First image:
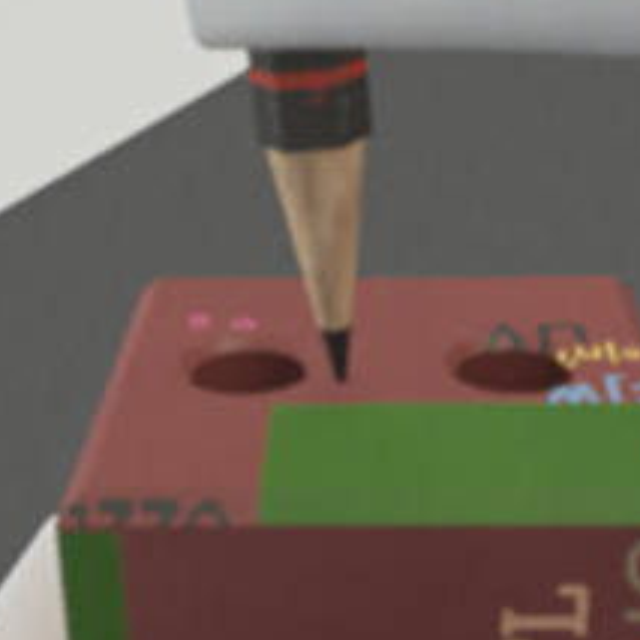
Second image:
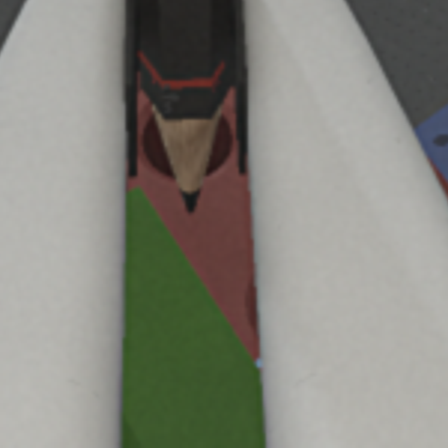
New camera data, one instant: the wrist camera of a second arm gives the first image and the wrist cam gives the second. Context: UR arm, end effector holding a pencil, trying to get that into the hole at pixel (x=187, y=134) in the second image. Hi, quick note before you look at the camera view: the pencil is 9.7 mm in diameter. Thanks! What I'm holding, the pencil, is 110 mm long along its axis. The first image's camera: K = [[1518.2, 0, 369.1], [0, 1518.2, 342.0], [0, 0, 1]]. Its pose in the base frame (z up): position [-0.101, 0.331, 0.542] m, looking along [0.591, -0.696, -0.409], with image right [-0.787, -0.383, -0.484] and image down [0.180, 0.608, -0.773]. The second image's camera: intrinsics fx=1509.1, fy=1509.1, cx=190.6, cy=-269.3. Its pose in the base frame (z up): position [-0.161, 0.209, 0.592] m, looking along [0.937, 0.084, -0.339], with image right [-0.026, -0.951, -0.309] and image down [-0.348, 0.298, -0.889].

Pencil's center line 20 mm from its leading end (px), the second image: (187, 99)
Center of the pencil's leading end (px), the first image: (341, 381)

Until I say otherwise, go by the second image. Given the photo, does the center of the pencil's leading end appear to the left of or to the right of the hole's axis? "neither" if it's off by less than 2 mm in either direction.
neither
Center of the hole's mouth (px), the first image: (248, 363)

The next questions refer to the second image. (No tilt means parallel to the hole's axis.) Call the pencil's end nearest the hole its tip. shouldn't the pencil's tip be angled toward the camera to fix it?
no

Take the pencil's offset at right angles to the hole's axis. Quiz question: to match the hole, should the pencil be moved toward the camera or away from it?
Away from it

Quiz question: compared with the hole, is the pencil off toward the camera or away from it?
Toward it
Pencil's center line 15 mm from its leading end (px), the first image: (324, 220)
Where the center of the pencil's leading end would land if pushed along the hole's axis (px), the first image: (341, 386)
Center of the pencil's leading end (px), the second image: (190, 209)
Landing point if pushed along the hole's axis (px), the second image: (190, 211)
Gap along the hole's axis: 0 mm

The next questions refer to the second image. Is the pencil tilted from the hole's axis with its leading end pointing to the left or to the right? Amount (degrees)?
0.4 degrees right

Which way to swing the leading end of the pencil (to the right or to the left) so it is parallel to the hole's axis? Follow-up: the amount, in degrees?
0.4 degrees left
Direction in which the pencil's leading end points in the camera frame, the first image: [0.09, 0.92, 0.37]
